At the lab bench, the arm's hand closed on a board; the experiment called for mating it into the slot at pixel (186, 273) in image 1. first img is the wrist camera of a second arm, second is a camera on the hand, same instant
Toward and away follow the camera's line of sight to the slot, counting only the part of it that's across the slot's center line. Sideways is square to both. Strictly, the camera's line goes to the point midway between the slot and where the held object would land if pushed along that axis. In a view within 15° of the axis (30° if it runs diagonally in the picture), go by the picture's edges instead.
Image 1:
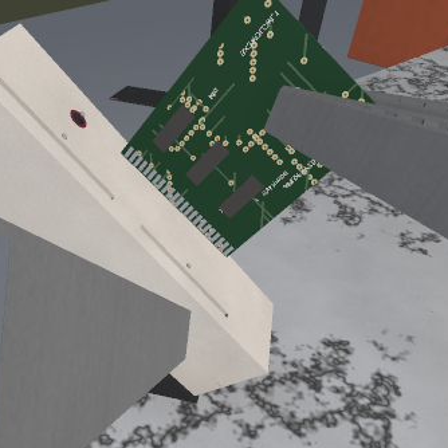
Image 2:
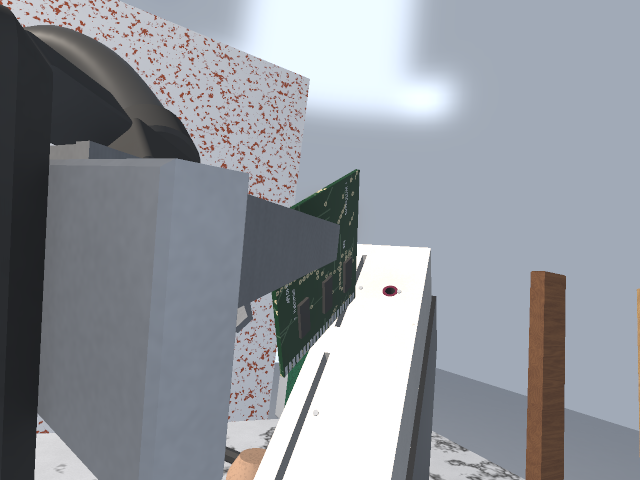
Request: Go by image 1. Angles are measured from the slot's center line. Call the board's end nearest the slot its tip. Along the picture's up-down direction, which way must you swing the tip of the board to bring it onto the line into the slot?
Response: Upward

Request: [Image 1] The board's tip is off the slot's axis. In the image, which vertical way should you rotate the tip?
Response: Up

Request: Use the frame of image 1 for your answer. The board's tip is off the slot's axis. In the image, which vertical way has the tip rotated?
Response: Down

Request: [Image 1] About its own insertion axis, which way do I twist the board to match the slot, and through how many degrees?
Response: Counterclockwise, through 13 degrees.

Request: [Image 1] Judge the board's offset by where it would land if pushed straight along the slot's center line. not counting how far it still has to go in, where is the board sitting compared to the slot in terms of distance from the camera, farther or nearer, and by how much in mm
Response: nearer, 8.0 mm

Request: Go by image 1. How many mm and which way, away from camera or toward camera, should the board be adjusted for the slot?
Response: 8.0 mm away from the camera.

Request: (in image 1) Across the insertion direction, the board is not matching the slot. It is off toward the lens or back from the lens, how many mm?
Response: Toward the lens, 8.0 mm.

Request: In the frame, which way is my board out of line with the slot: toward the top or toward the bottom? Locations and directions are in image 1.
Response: top

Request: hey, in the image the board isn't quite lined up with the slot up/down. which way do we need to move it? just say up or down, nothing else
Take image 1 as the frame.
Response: down

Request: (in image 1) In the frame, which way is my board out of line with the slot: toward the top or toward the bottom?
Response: top
